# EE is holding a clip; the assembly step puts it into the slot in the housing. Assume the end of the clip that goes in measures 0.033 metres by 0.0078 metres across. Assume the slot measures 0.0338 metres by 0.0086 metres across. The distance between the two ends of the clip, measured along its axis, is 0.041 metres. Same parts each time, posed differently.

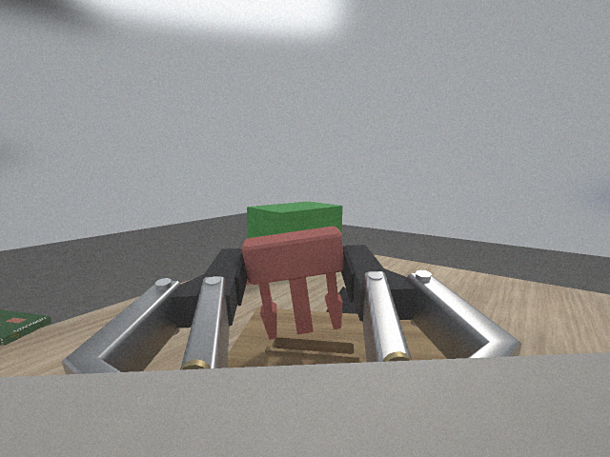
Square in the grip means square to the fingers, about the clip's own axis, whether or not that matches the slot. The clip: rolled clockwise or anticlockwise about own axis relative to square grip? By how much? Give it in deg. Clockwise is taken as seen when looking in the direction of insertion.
Anticlockwise, 3°

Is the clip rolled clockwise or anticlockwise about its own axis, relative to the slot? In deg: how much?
Anticlockwise, 12°

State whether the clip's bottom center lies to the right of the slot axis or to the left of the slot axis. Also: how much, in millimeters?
Left, 3.6 mm

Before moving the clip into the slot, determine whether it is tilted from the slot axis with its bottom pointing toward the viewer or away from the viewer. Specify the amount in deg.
Away, 9°
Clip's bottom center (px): [304, 328]
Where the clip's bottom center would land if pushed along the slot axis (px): [304, 344]
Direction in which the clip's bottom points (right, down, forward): [0.12, 0.94, 0.33]

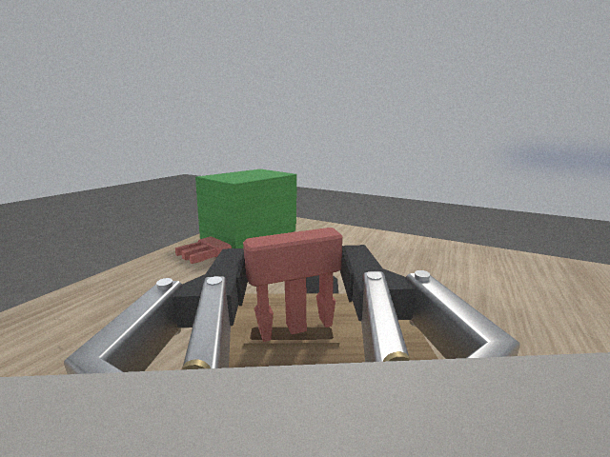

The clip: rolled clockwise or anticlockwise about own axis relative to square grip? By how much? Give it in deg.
Anticlockwise, 16°

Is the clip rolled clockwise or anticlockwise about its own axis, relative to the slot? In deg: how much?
Anticlockwise, 16°

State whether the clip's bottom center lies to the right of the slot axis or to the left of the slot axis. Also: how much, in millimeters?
Right, 1.8 mm

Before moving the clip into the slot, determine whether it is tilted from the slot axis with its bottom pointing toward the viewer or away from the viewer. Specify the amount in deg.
Away, 3°
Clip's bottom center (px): [296, 328]
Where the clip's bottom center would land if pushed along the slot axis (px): [296, 330]
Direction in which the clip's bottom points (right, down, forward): [0.01, 0.93, 0.36]

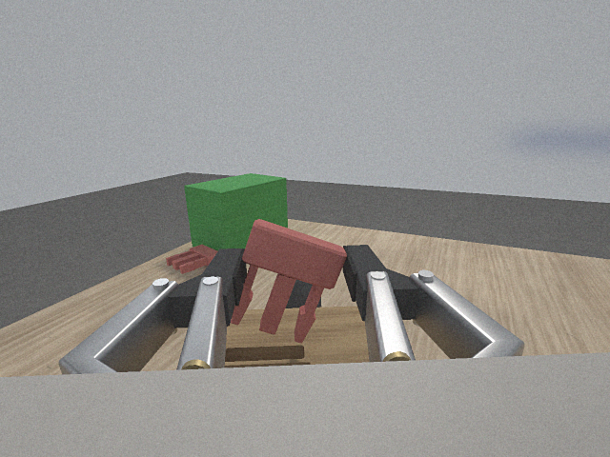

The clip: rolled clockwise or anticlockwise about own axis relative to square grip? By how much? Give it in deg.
Anticlockwise, 1°

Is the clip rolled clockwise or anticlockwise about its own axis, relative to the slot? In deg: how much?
0°

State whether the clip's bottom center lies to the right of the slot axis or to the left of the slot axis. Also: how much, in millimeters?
Right, 1.9 mm

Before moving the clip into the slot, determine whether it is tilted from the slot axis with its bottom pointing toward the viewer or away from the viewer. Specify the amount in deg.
Toward, 2°
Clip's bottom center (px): [267, 328]
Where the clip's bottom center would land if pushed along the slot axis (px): [269, 354]
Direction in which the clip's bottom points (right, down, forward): [-0.34, 0.91, 0.23]

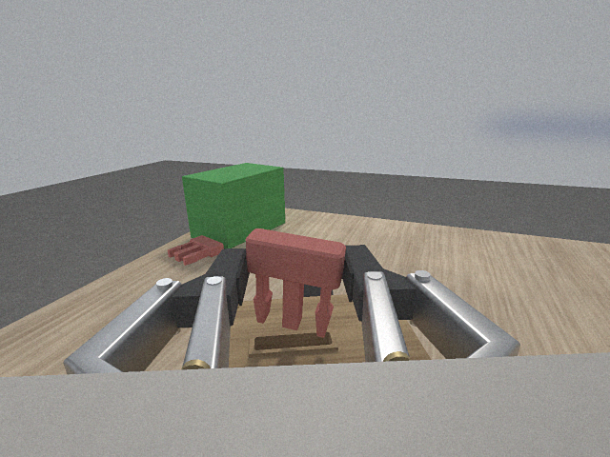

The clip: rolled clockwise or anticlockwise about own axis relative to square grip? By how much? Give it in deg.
Clockwise, 17°

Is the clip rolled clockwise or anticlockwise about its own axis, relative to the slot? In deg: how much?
Clockwise, 20°

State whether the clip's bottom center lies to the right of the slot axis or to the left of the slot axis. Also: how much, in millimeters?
Left, 0.1 mm

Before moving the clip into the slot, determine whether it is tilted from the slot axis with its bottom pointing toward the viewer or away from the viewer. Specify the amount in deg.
Away, 8°
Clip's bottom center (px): [292, 323]
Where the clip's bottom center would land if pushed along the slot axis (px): [292, 340]
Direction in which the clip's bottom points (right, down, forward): [-0.05, 0.88, 0.48]

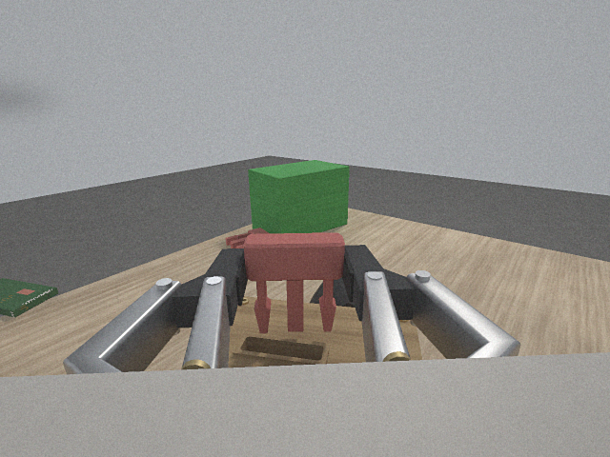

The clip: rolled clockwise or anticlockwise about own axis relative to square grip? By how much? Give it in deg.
0°

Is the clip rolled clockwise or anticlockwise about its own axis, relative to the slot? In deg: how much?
Anticlockwise, 14°

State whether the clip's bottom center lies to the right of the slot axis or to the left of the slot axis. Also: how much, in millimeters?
Right, 6.0 mm

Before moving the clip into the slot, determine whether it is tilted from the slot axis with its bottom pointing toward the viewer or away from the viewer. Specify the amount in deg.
Away, 3°
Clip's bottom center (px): [295, 326]
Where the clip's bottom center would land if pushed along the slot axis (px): [295, 337]
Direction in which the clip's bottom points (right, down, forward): [0.00, 0.91, 0.41]

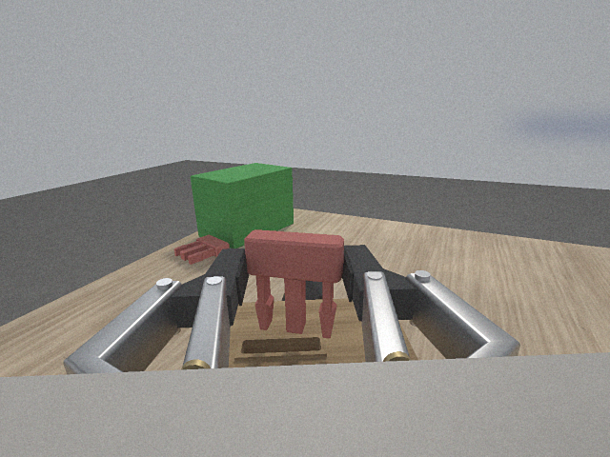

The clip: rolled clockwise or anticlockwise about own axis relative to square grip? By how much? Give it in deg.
Clockwise, 14°

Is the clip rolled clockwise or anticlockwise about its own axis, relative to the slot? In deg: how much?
Clockwise, 14°

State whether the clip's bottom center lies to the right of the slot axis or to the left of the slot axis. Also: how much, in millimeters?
Right, 6.6 mm

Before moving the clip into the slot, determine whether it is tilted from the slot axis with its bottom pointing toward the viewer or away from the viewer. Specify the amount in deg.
0°
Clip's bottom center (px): [296, 328]
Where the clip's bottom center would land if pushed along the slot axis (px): [296, 345]
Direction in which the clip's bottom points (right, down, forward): [0.01, 0.93, 0.36]

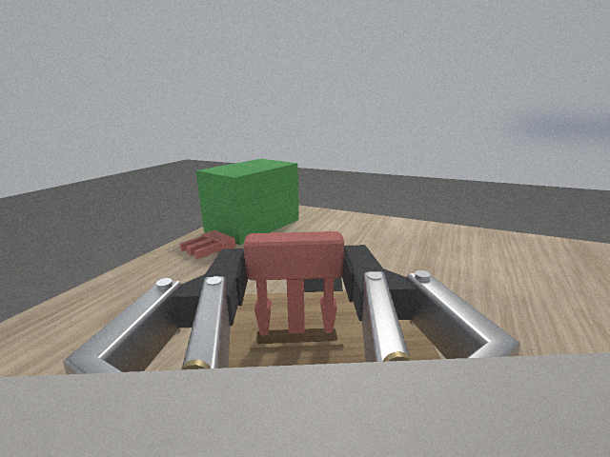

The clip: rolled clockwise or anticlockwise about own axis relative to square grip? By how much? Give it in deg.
0°

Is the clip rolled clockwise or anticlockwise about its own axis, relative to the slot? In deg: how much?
0°

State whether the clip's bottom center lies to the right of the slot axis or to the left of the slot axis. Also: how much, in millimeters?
0.0 mm

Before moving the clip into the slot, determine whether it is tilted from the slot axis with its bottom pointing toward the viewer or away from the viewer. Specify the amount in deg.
0°
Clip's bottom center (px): [296, 328]
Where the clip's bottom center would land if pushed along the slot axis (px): [296, 335]
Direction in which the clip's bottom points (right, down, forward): [0.01, 0.93, 0.36]

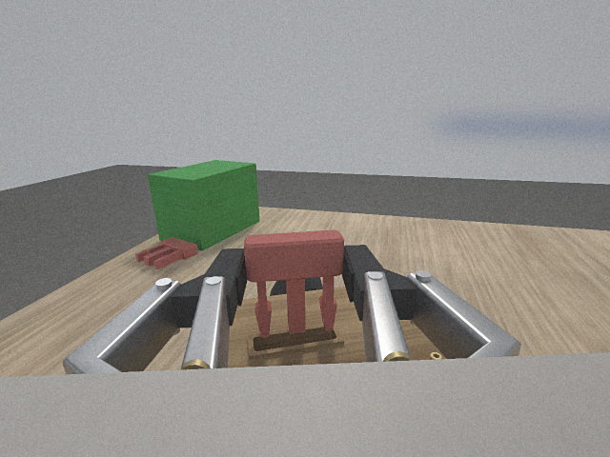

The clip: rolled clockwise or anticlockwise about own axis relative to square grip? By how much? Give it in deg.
Anticlockwise, 5°

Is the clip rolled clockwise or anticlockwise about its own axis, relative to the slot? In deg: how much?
Clockwise, 5°

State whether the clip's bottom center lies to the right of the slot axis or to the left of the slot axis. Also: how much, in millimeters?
Right, 0.8 mm

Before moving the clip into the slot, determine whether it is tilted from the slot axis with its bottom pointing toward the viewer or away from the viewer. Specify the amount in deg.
0°
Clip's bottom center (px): [296, 328]
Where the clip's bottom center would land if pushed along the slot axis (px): [296, 332]
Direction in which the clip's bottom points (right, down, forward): [0.01, 0.93, 0.36]
